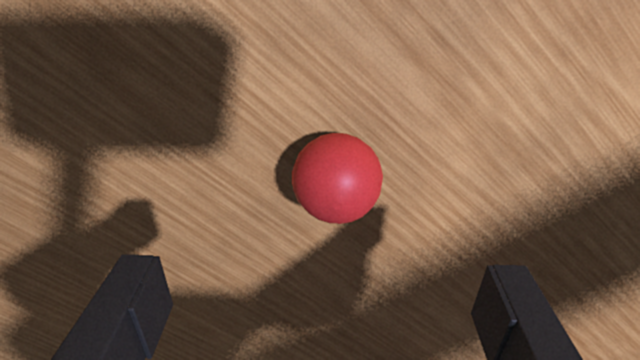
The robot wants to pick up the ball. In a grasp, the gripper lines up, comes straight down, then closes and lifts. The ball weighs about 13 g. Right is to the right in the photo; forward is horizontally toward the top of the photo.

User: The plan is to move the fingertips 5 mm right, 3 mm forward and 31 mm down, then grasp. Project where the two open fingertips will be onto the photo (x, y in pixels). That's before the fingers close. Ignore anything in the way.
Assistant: [209, 205] and [466, 212]

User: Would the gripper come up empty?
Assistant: Yes

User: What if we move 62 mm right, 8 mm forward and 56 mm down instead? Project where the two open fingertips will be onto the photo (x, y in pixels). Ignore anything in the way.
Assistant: [368, 160] and [599, 166]
